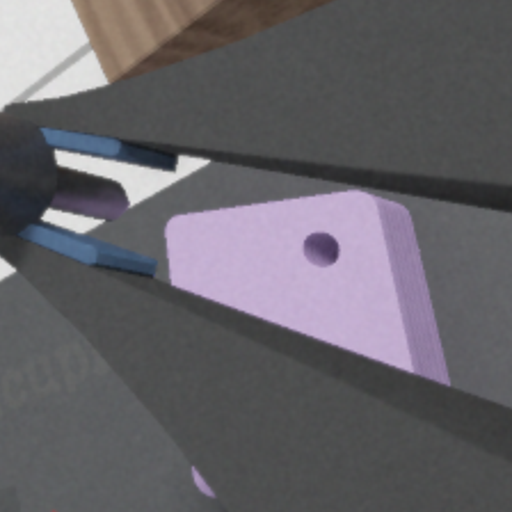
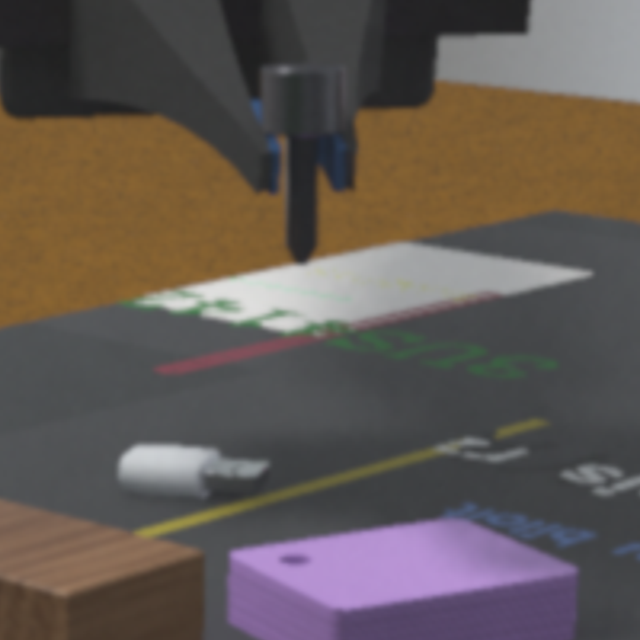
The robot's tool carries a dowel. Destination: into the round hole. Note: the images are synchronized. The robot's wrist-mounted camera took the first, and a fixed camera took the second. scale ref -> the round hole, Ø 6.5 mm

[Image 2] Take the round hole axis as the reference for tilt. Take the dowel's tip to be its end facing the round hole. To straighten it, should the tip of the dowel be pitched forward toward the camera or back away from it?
The tip should be pitched back away from the camera.
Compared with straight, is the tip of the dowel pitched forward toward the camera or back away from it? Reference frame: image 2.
The tip is pitched forward toward the camera.
